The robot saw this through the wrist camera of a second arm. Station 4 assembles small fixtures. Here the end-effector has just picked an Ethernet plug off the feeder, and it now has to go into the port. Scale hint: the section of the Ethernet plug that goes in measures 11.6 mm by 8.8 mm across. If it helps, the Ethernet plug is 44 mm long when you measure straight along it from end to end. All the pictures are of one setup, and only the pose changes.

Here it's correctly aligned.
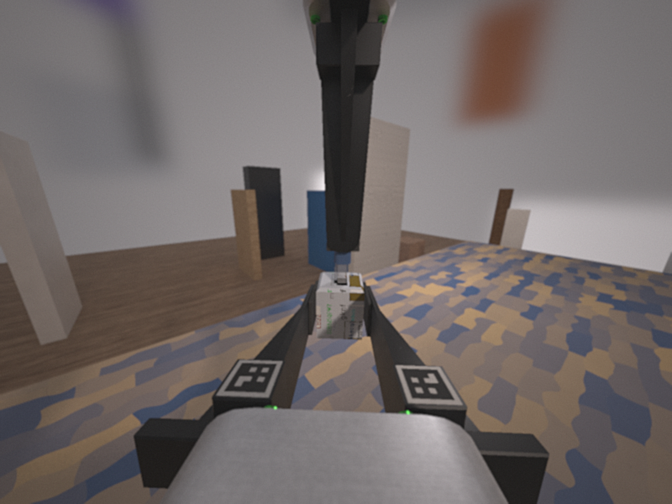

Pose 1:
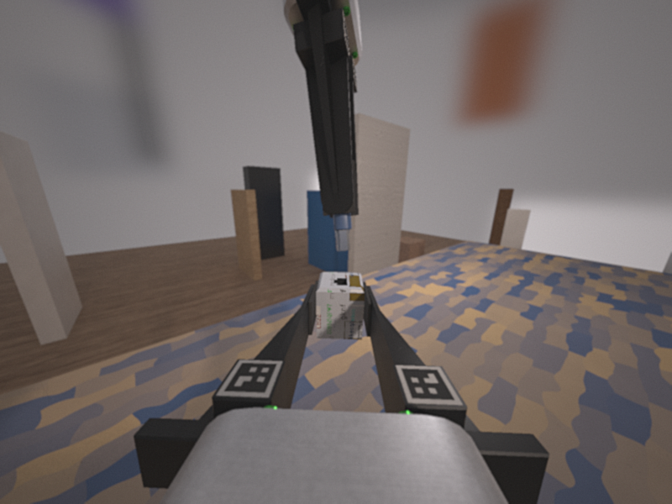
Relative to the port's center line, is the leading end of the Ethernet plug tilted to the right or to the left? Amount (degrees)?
6 degrees right
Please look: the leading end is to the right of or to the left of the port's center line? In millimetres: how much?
1 mm right
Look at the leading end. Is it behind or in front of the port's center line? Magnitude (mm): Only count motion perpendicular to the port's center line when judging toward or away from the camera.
1 mm behind
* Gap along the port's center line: 25 mm

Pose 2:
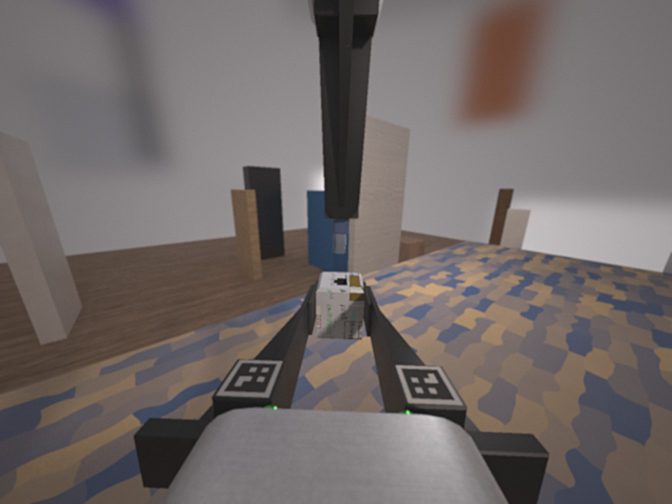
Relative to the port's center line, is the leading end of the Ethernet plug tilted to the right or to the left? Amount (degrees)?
0 degrees
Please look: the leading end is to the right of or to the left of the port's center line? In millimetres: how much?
2 mm left
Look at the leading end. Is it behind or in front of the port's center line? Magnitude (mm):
3 mm behind
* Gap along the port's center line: 23 mm

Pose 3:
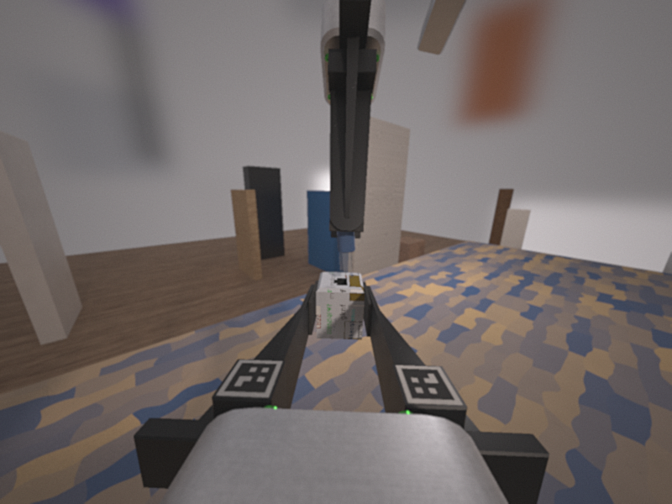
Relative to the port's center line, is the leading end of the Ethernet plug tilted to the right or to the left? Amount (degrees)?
5 degrees right
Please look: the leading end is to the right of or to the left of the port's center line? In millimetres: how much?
4 mm right
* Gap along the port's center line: 10 mm

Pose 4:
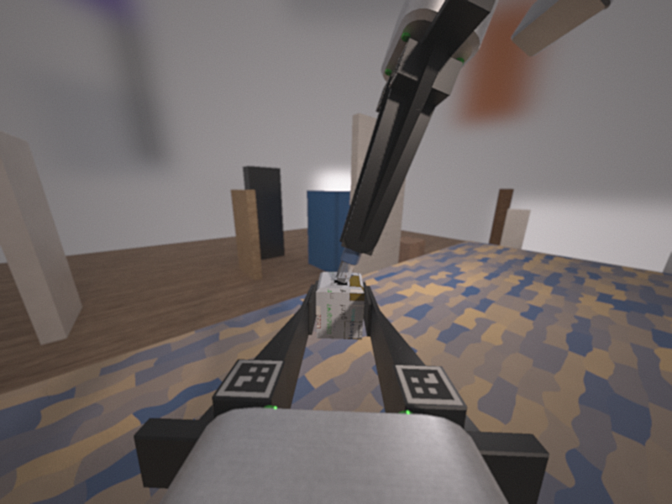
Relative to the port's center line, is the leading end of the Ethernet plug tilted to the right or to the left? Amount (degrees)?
18 degrees left
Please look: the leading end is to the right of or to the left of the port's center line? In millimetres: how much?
1 mm right
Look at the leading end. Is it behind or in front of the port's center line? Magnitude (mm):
2 mm in front
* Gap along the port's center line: 2 mm

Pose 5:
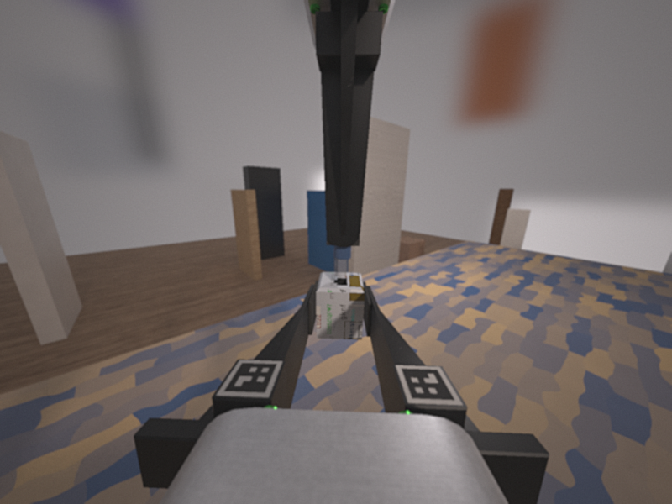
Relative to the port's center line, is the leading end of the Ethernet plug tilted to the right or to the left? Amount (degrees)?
0 degrees
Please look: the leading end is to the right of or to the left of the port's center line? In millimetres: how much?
0 mm
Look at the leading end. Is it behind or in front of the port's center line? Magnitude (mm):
0 mm
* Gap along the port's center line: 5 mm

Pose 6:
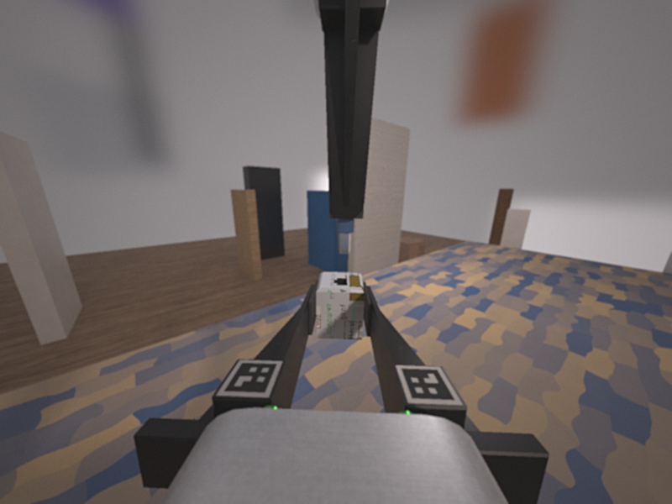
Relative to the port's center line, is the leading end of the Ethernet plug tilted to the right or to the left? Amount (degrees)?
0 degrees
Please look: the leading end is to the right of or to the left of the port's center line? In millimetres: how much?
2 mm right
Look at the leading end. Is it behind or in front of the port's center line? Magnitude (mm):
0 mm
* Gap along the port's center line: 24 mm
